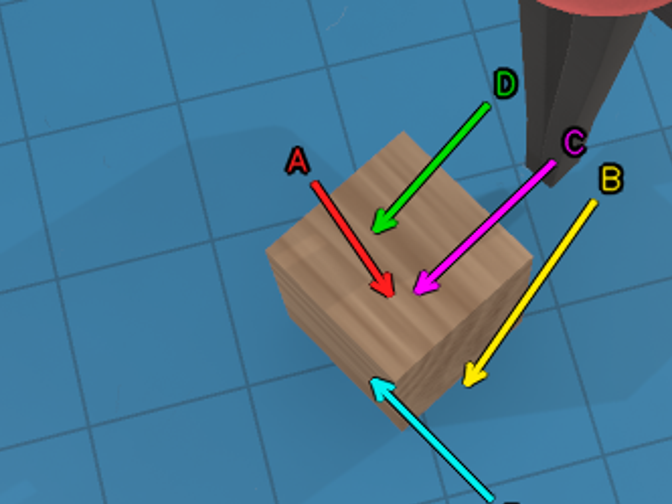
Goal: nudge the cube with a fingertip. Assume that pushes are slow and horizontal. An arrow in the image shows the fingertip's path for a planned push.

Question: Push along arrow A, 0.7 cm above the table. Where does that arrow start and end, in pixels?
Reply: From (314, 184) to (389, 293)

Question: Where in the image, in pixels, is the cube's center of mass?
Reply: (402, 288)

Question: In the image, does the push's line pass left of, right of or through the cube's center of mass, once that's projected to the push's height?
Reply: Through it

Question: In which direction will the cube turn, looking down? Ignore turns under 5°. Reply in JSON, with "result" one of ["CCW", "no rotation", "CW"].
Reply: {"result": "no rotation"}
